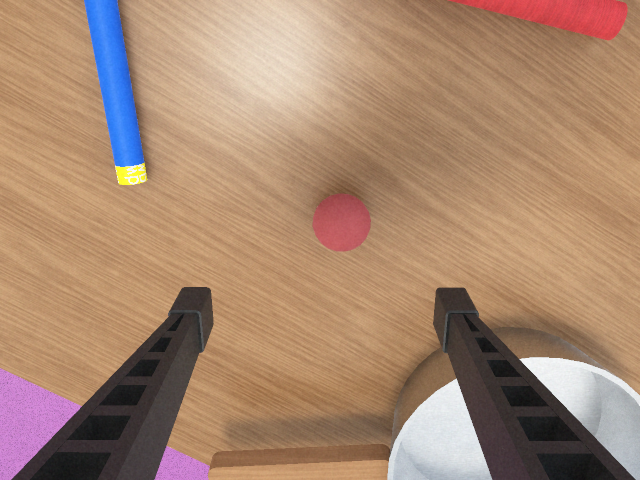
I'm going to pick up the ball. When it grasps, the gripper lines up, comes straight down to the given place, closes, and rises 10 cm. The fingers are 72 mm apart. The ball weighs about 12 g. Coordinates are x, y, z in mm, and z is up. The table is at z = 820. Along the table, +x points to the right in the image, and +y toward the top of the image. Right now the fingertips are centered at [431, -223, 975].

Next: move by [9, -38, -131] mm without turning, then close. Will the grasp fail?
Yes
